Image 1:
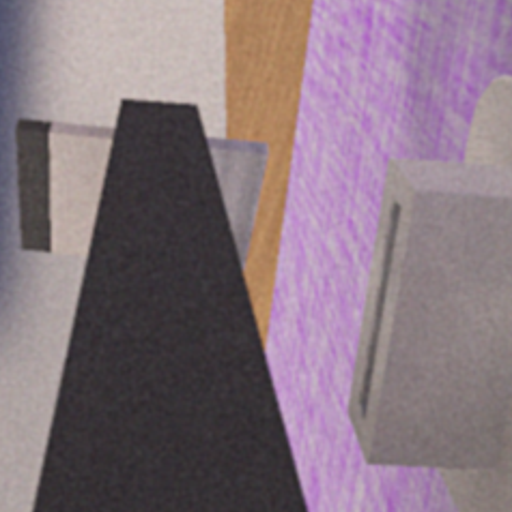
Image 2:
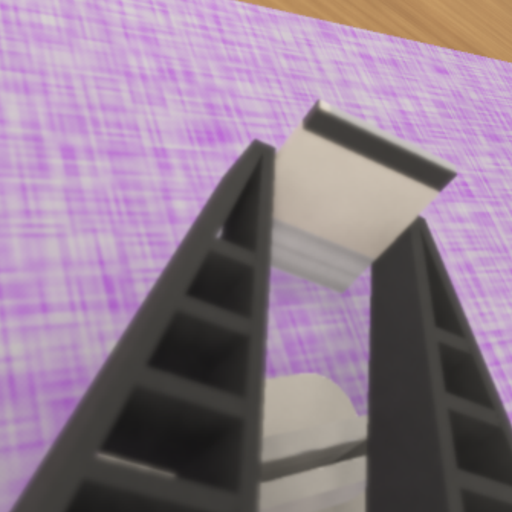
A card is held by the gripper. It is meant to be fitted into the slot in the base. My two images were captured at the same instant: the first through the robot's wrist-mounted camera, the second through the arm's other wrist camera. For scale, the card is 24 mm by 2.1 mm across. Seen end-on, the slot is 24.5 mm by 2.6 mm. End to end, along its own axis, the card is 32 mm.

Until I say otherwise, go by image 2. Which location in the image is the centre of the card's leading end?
(279, 265)
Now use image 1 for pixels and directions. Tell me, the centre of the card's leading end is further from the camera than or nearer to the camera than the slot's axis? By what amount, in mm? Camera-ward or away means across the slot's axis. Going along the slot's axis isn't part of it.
Further, 26.2 mm
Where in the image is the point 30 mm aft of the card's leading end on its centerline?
(34, 189)
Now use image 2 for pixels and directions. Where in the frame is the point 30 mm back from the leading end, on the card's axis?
(382, 146)
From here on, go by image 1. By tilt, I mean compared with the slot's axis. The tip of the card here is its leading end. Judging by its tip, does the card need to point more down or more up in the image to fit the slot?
up
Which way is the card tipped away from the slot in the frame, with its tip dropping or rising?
dropping
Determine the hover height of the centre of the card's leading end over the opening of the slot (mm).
9.2 mm
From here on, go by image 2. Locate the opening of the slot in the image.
(314, 459)
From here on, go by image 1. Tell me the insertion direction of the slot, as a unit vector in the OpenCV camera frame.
[0.99, 0.08, 0.07]
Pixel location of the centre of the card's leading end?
(255, 210)
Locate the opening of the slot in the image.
(378, 310)
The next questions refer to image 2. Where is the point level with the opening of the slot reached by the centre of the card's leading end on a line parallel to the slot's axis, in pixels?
(251, 293)
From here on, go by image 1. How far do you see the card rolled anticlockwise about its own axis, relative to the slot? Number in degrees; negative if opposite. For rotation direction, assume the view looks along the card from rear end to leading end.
-26
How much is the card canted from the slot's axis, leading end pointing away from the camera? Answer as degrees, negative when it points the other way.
-3
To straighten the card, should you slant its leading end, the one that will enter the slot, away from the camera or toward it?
away
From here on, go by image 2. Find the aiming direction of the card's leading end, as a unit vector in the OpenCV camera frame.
[-0.54, 0.68, 0.50]
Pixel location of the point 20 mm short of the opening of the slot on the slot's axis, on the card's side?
(392, 403)
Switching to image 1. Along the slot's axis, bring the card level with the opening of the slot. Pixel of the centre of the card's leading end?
(322, 215)
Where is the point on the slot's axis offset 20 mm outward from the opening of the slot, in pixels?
(189, 299)
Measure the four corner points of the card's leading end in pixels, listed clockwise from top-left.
(268, 142), (268, 154), (244, 271), (244, 260)
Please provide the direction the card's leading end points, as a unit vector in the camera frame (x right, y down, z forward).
[1.00, 0.10, 0.01]
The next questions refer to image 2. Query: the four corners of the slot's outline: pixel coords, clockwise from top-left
(244, 466), (370, 436), (376, 452), (250, 485)
